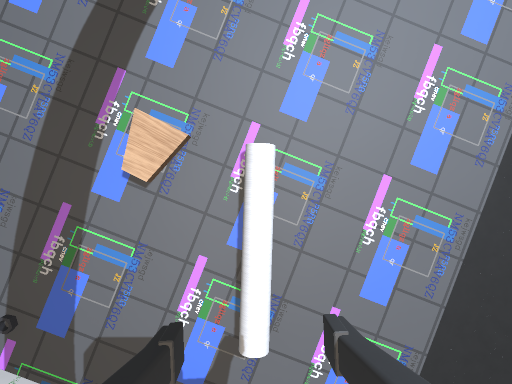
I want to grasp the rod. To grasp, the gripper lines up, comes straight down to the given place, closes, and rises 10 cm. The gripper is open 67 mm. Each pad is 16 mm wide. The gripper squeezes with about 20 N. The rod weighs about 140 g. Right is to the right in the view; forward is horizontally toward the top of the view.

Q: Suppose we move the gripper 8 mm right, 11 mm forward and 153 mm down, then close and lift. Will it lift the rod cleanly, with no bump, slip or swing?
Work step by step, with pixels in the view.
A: Open fingertips: [225, 253] and [292, 250]
Their height above the table: 26 mm
Way in: clear.
The fingers overlap it by 5 mm from their tips.
They meet a corner or a slope.
That's too steep for friction to hold.
Answer: No

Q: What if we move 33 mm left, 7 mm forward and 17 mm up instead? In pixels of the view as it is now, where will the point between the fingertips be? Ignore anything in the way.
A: [176, 340]

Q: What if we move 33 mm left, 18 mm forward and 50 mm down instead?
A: [201, 271]

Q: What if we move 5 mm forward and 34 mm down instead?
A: [253, 300]

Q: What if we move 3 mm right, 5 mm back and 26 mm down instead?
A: [258, 323]
